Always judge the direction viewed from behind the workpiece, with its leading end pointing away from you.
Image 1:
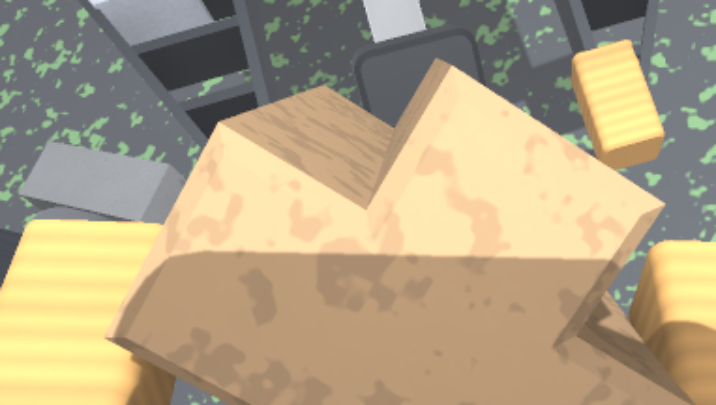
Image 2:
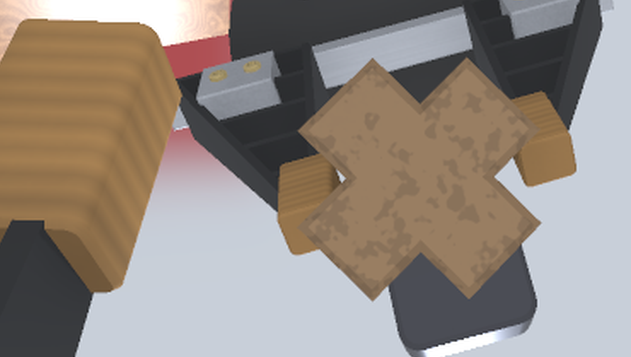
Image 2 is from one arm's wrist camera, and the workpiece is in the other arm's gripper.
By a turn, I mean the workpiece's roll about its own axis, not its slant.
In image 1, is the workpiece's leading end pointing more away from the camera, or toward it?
Away
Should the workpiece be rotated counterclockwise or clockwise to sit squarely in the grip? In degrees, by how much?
Counterclockwise, 30 degrees
